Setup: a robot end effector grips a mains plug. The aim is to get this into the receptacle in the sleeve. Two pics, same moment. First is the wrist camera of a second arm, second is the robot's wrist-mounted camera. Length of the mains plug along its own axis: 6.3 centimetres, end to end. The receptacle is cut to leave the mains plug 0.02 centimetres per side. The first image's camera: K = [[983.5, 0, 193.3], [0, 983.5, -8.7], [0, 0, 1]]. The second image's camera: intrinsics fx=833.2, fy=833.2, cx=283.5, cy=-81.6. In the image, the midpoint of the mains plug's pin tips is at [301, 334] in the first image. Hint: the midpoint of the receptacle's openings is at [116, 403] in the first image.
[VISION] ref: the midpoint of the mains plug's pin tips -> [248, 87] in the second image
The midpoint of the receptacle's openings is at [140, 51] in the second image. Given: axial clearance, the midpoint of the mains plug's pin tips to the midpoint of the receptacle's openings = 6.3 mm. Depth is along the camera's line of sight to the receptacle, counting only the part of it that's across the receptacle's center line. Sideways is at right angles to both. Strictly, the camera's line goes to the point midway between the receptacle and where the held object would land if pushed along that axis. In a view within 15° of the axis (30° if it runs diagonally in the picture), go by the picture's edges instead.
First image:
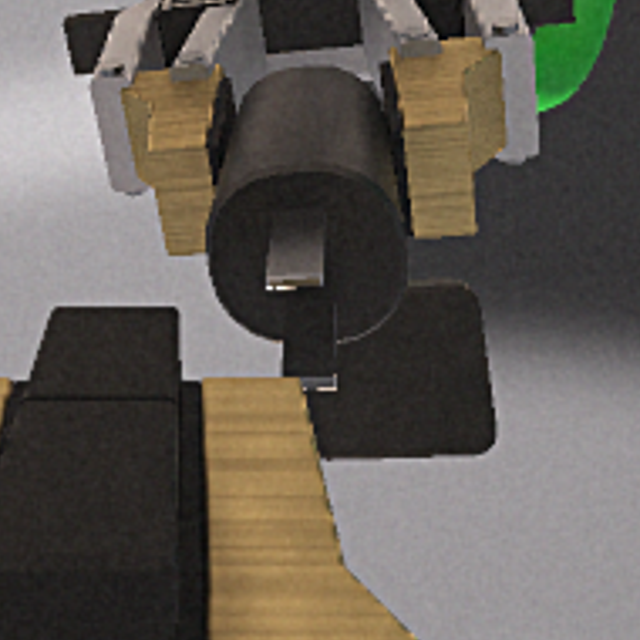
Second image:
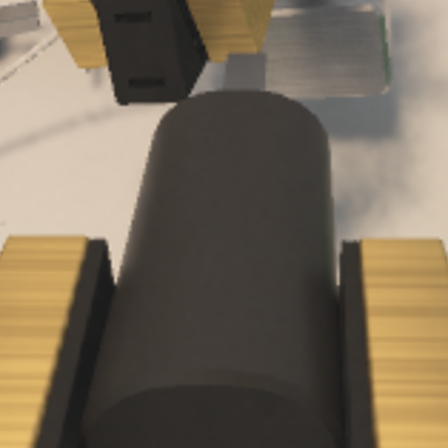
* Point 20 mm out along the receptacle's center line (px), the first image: [129, 320]
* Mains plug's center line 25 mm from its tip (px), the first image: [306, 233]
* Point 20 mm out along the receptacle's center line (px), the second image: [97, 111]
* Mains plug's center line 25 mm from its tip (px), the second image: [238, 194]
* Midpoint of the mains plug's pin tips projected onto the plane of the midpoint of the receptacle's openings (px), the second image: [255, 69]
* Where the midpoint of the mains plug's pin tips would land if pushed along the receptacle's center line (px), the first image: [308, 361]
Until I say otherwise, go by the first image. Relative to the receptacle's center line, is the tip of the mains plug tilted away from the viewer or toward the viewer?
Away
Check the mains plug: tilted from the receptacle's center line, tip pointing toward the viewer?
No
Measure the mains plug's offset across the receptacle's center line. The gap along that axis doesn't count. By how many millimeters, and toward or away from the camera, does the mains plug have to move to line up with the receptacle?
3.8 mm away from the camera.
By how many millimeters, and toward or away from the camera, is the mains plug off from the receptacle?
3.8 mm toward the camera.
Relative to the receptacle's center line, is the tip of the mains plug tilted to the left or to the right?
Left
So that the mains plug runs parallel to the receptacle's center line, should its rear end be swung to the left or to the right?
Left
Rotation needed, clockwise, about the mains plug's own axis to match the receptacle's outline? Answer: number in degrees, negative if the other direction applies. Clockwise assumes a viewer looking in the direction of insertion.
-8
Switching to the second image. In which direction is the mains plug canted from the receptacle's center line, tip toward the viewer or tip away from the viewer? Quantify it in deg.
1° toward
